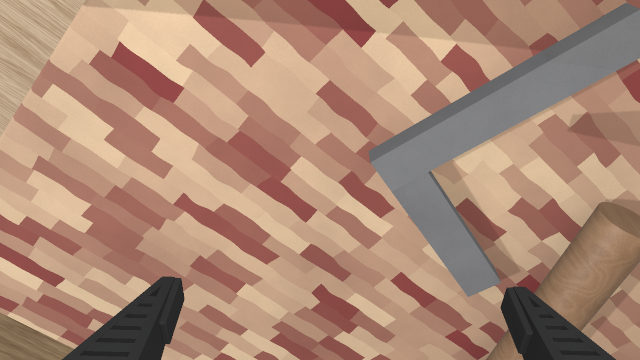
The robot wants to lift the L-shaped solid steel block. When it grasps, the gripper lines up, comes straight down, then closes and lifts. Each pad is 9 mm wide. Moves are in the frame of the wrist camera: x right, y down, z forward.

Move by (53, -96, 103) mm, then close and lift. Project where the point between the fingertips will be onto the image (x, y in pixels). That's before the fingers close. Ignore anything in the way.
(436, 63)

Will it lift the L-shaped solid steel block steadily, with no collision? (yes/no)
no

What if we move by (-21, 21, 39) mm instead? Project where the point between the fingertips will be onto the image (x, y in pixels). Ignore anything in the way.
(285, 322)
